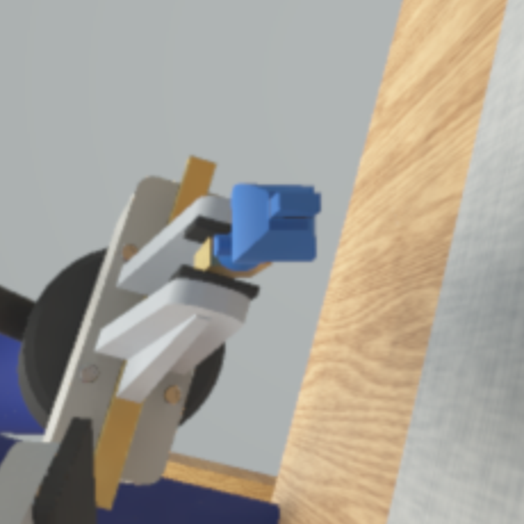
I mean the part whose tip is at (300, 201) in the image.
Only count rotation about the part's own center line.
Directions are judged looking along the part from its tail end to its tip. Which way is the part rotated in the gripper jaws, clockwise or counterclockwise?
clockwise
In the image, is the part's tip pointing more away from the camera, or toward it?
toward
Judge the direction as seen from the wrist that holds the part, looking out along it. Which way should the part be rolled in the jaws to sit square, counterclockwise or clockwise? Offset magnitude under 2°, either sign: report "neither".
counterclockwise
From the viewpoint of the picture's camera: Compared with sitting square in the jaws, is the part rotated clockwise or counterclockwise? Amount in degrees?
counterclockwise, 16°
